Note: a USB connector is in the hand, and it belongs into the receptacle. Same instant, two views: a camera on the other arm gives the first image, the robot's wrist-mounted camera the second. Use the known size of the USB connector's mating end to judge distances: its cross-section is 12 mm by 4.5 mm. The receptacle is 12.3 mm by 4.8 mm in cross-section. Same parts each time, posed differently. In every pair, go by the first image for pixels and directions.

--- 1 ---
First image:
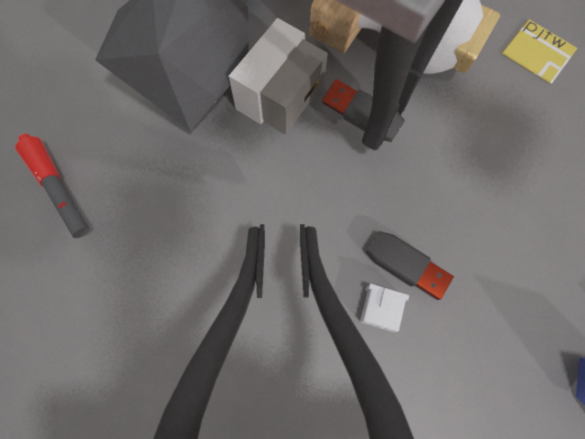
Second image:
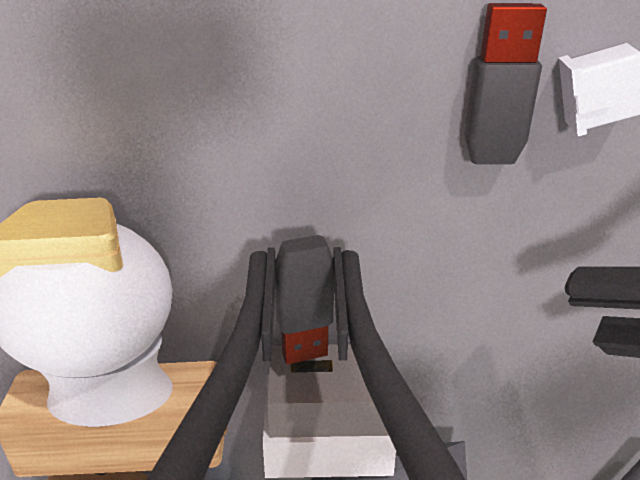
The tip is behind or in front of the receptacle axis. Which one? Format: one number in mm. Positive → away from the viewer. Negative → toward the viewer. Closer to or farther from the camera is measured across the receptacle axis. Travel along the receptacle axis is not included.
-2.7
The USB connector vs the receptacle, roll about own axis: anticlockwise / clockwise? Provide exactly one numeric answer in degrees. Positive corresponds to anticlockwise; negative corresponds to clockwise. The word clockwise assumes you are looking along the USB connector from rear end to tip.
16
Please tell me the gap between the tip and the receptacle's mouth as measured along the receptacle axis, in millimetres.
8.1

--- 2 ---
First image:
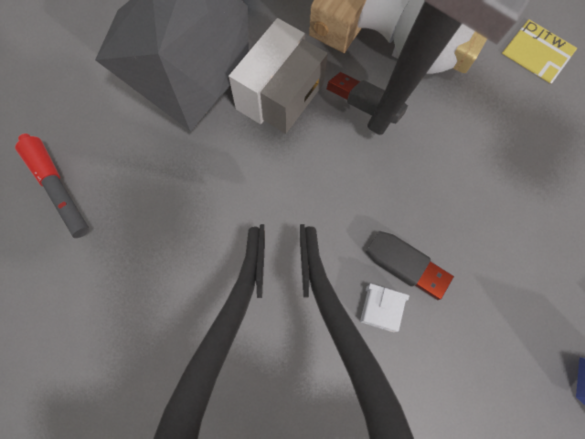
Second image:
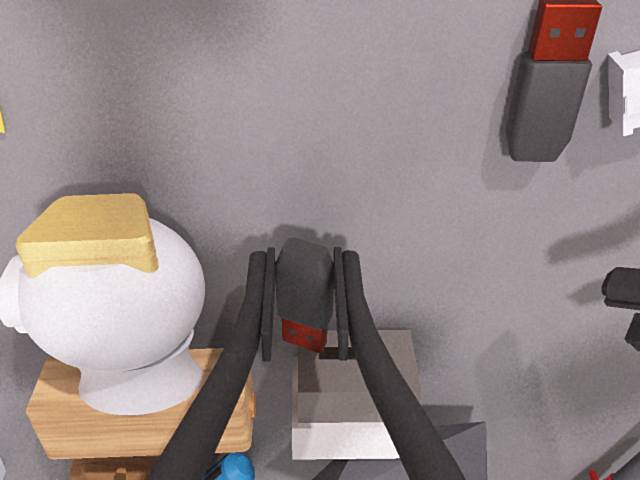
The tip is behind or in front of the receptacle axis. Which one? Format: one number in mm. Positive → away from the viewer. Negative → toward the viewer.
4.8
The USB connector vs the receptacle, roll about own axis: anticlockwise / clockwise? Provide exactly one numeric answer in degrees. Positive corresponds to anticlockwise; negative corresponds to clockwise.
-23
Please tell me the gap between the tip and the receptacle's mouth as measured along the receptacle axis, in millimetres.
5.7

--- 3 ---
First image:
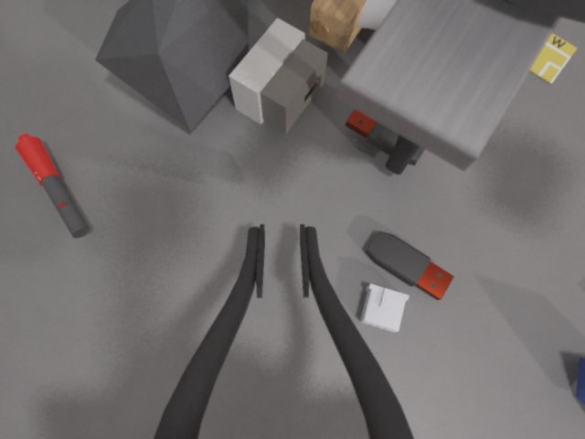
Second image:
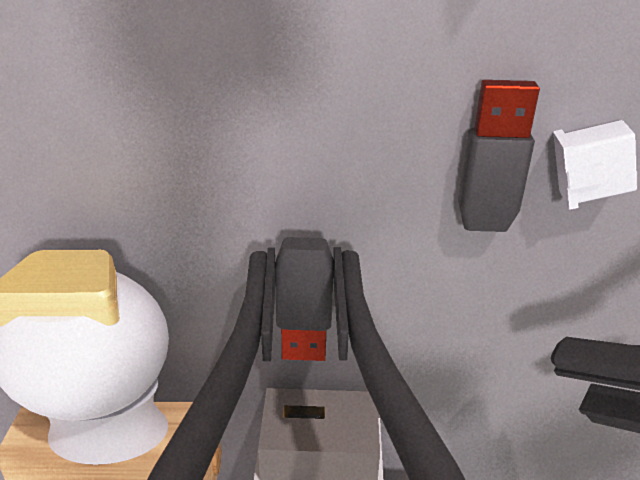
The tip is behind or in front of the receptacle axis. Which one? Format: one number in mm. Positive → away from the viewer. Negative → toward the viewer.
0.0
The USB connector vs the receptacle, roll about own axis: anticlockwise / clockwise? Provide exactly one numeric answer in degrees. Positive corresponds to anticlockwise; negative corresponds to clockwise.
0
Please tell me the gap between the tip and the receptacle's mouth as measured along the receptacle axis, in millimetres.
22.6

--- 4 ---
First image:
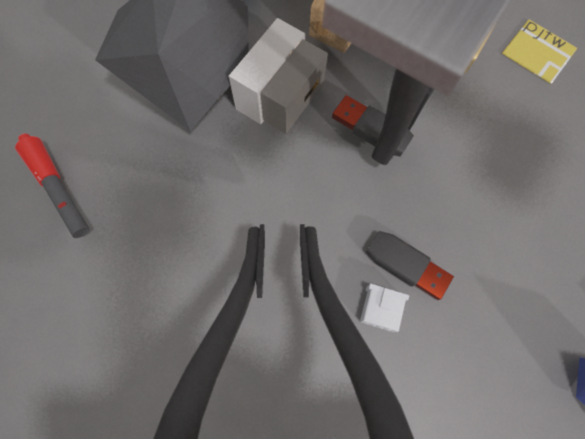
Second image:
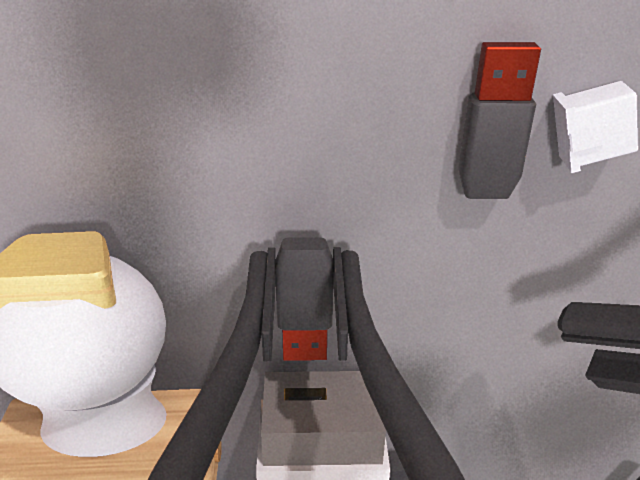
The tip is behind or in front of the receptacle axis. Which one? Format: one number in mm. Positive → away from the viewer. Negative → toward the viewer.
0.0
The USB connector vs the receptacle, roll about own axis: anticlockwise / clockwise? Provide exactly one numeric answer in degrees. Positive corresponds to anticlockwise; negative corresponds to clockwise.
0
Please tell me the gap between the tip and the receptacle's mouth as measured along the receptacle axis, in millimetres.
15.1
